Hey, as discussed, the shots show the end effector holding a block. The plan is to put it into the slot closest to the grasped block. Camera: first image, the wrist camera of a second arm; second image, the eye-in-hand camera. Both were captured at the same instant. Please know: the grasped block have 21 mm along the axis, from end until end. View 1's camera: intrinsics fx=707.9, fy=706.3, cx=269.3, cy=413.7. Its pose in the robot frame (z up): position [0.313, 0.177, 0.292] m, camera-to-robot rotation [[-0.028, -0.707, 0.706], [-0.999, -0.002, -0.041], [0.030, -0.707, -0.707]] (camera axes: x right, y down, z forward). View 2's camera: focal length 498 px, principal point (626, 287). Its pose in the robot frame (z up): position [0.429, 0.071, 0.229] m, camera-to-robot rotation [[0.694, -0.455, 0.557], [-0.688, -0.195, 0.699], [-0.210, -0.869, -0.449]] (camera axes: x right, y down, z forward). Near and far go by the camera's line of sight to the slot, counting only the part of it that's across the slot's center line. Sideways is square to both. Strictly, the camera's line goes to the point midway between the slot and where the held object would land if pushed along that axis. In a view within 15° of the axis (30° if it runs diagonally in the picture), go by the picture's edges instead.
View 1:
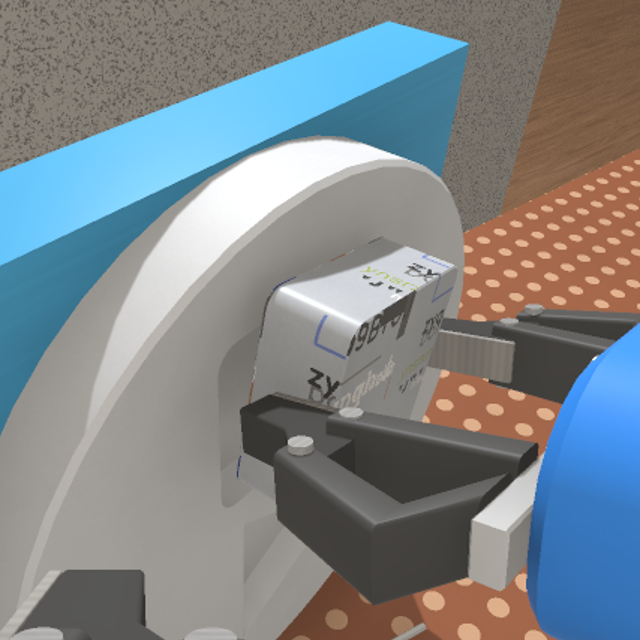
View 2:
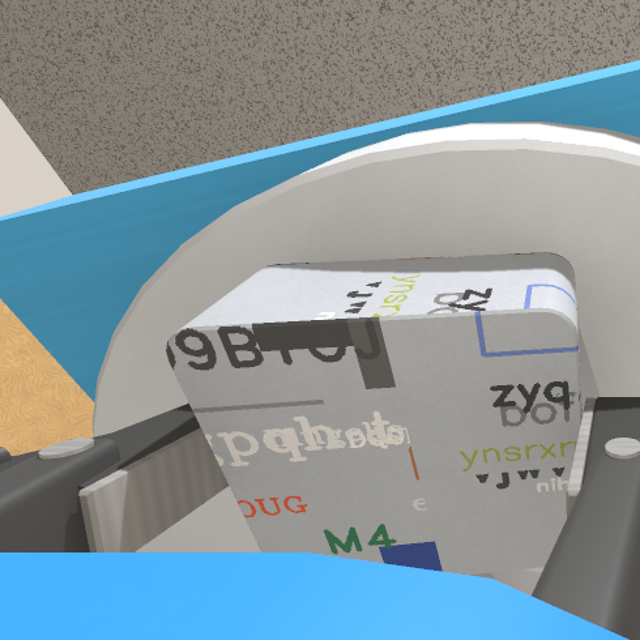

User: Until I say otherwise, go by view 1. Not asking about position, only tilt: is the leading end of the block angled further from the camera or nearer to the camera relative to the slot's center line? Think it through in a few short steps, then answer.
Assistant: If it were straight, the block would be seen about 64° from end-on
It's seen about 67° from end-on
Its rear end leans 67 - 64 = 3° further from the camera, so its leading end points nearer to the camera
Answer: Nearer
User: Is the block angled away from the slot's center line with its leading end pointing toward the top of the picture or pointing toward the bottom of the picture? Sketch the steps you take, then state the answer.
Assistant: Leading end at (311, 356)
20 mm back along its center line: (380, 390)
If it were straight, that would be at (377, 393)
The difference has a component of 4.1 px toward the top of the picture
At about 4.18 px/mm, that's 4.1 / 4.18 = 1.0 mm
Its rear end leans asin(1.0 / 20) = 3° that way, so its leading end points toward the bottom of the picture
Answer: Down
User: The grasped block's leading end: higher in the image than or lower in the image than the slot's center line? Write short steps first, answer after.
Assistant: Leading end at (311, 356), slot at (294, 386)
Gap along the axis ≈ 4.5 mm
Pushed straight in, it lands at (298, 348)
Its miss has a component of 34.5 px toward the top of the picture
Scale that way ≈ 3.84 px/mm
Offset = 34.5 / 3.84 = 9.0 mm
Answer: Higher
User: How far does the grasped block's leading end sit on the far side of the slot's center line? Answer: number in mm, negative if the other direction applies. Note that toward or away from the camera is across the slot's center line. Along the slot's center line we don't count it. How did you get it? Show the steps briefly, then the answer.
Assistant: View 1: leading end at (311, 356), slot at (294, 386)
View 2: leading end at (441, 385), slot at (467, 419)
Let g be the gap along the axis, d the offset away from view 1's camera, and s the offset downward in view 1
s ≈ -9.0 mm
In view 1 it looks 0.1 mm out along the axis: 0.9 g + 0.43 d + 0.01 s = 0.1
In view 2 it looks -6.8 mm across the axis (right is positive): 0.98 d - 0.22 s = -6.8
Solving: g = 4.5 mm, d = -9.0 mm
Answer: -9.0
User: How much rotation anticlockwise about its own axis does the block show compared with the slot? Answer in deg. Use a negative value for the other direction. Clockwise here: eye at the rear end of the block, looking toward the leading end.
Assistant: -12
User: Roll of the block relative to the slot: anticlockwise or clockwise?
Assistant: Clockwise
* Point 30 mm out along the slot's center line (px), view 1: (387, 441)
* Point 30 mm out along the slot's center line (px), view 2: (422, 548)
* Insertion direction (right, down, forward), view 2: [-0.05, -0.45, 0.89]
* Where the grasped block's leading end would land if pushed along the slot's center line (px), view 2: (447, 371)
